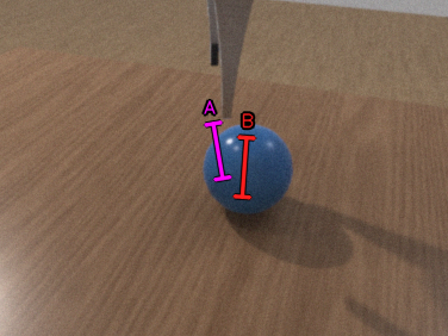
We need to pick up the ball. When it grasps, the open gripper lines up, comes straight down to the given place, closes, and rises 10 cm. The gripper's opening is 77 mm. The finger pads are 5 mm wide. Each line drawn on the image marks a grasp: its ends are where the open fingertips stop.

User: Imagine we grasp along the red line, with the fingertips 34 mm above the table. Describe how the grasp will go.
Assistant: It's held firmly, and lifts cleanly.
